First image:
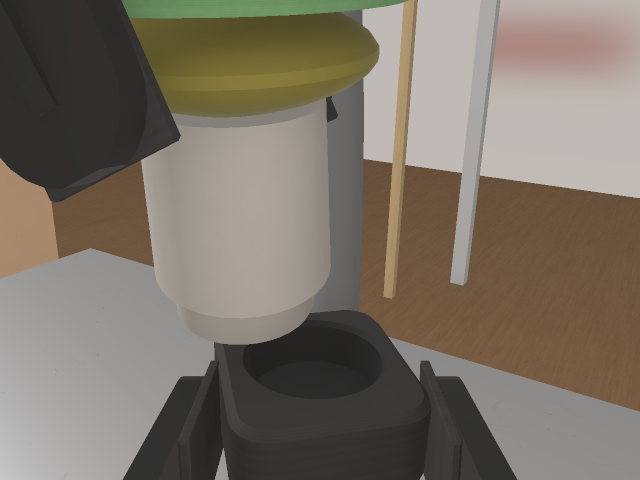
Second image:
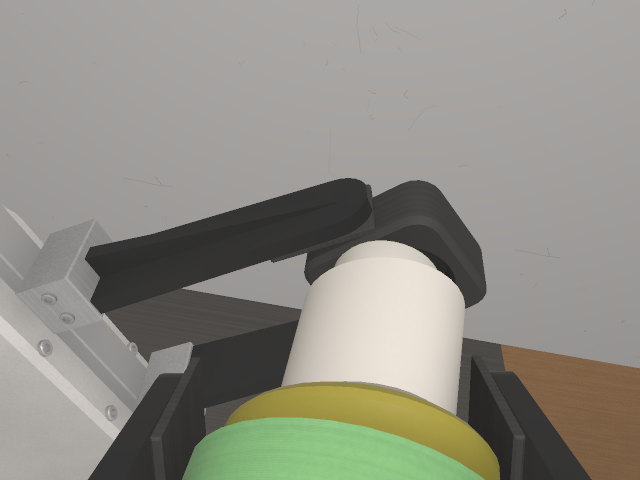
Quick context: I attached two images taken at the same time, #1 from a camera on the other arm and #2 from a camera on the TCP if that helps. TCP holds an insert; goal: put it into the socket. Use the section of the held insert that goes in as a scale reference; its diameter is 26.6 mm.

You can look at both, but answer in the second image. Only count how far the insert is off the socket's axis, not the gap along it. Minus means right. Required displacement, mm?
-3.4 mm

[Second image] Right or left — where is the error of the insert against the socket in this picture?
Left

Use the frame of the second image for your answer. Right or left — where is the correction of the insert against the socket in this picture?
Right

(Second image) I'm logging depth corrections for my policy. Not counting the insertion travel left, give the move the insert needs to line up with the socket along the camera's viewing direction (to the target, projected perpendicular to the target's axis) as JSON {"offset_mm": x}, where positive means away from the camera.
{"offset_mm": 13.4}

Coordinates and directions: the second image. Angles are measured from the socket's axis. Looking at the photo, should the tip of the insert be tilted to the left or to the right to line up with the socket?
To the left.
